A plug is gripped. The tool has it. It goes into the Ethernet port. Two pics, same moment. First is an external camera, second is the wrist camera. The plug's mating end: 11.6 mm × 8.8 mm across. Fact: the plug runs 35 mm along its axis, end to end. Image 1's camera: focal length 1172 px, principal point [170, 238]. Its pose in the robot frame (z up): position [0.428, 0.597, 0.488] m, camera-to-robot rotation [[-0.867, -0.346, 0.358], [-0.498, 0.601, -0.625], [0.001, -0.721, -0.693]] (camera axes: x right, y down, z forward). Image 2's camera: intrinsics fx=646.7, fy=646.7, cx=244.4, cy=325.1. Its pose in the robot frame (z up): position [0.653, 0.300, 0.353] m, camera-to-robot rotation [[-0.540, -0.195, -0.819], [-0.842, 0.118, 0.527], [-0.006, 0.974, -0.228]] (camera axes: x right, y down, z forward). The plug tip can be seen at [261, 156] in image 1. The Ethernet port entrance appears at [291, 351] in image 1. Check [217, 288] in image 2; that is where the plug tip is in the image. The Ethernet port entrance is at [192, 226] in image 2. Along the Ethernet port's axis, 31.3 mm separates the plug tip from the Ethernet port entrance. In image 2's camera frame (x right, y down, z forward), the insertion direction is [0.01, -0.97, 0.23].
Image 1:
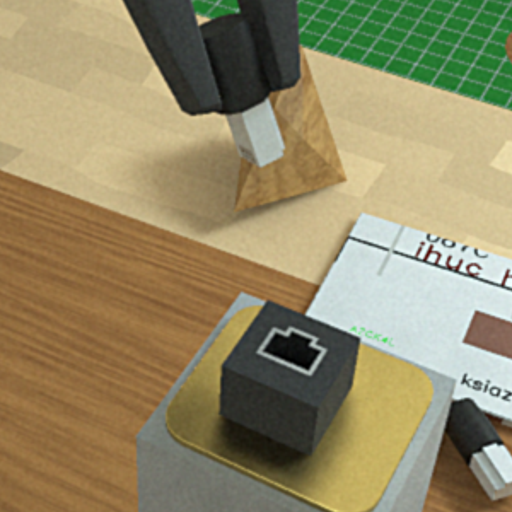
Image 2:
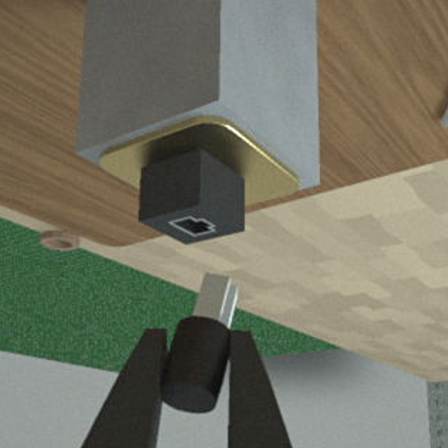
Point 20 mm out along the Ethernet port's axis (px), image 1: [298, 294]
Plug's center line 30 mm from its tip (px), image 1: [222, 44]
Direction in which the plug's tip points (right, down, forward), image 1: [0.34, 0.84, 0.42]
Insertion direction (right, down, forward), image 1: [0.00, 0.72, 0.69]
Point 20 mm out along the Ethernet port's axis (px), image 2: [190, 284]
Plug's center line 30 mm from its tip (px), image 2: [191, 382]
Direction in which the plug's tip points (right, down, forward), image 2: [0.18, -0.78, 0.60]
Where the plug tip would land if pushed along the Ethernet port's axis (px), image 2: [218, 179]
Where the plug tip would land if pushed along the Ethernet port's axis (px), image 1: [255, 248]

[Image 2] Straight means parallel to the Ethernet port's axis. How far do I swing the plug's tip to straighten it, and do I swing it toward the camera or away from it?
23.5°, toward the camera

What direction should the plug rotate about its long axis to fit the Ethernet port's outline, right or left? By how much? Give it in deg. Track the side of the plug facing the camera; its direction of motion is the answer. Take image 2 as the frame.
Left, 33.9°

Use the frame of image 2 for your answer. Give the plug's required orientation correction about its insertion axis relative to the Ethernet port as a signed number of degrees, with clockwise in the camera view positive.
-33.9°

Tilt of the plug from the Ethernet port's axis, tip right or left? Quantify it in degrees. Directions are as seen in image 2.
Right, 11.5°

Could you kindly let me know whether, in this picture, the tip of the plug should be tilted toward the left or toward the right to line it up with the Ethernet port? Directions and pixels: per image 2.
The tip should be tilted toward the left.

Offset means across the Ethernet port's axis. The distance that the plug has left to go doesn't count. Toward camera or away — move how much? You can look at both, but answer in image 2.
35.3 mm away from the camera.

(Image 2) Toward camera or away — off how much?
35.3 mm toward the camera.
